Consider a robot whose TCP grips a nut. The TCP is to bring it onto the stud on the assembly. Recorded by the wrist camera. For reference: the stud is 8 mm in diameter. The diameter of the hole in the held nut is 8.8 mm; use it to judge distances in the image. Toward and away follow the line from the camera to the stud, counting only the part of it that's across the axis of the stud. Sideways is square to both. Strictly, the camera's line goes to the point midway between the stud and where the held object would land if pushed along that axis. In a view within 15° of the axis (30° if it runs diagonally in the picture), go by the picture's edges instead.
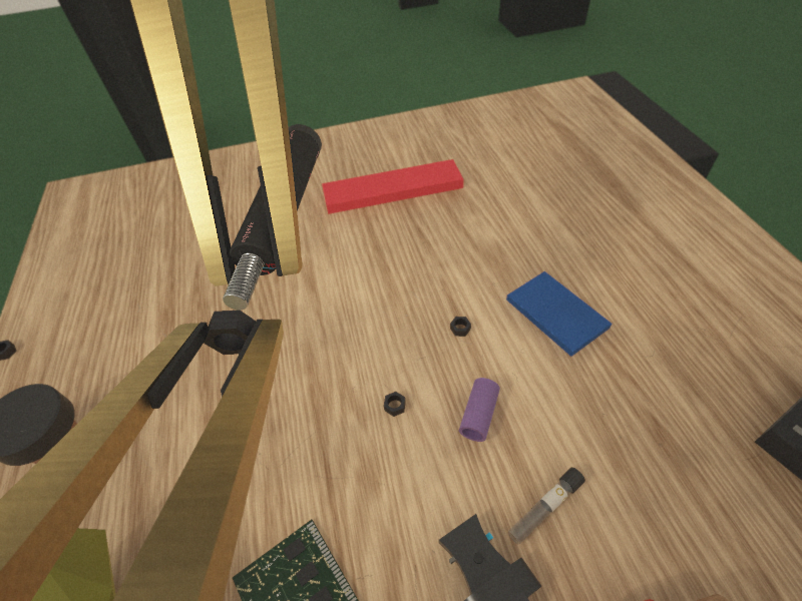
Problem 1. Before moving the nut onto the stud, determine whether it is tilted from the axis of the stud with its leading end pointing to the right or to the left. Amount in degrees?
8° left
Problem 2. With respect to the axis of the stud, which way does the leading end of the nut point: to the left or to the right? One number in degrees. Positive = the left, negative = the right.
8
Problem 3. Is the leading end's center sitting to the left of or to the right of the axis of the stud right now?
Right
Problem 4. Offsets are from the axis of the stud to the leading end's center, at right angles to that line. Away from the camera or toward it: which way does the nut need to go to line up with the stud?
away
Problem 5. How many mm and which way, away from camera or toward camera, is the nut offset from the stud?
2 mm toward the camera.
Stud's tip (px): (234,302)
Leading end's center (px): (233,323)
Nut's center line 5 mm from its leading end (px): (230,337)
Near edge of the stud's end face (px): (237,296)
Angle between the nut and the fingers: 26°
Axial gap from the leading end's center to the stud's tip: 0.8 cm
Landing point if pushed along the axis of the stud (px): (242,302)
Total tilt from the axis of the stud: 9°
